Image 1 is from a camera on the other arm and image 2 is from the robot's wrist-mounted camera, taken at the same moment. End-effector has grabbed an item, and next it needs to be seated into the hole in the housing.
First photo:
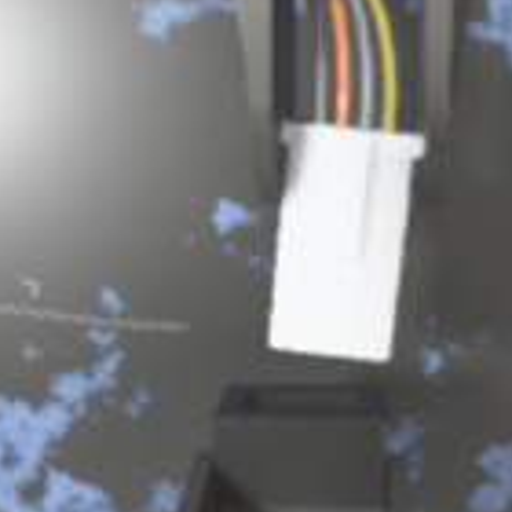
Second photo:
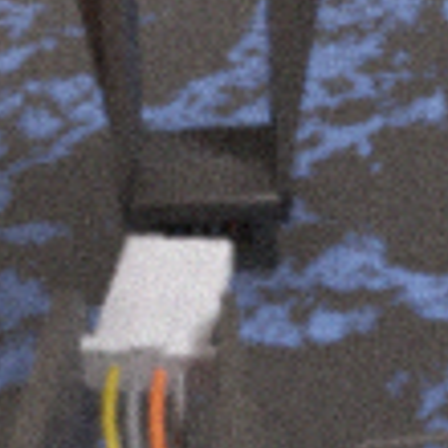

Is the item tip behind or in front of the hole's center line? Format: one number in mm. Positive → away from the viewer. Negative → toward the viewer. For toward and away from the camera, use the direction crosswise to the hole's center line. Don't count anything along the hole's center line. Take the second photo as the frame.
-1.4
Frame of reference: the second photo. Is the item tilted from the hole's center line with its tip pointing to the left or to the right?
right
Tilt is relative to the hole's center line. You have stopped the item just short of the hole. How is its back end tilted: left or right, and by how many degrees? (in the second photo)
Left, 6°
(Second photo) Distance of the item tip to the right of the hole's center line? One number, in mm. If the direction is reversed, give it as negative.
-3.4
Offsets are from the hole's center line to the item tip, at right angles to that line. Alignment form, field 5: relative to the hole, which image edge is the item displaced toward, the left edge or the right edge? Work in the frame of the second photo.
Left edge
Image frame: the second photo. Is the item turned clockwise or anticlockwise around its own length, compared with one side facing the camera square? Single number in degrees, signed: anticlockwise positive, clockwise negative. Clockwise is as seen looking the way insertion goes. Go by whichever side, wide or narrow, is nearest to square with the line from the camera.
14
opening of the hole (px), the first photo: (302, 400)
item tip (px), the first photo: (330, 348)
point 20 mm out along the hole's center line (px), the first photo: (299, 229)
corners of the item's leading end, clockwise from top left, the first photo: (275, 334), (388, 347), (388, 362), (269, 348)
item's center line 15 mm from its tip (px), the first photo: (344, 215)
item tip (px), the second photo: (179, 255)
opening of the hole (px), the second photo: (206, 237)
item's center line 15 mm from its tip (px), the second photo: (161, 322)
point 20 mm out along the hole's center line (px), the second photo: (206, 324)
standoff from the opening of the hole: 6.9 mm
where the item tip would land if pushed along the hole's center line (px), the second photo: (181, 228)
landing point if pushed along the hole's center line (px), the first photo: (331, 405)
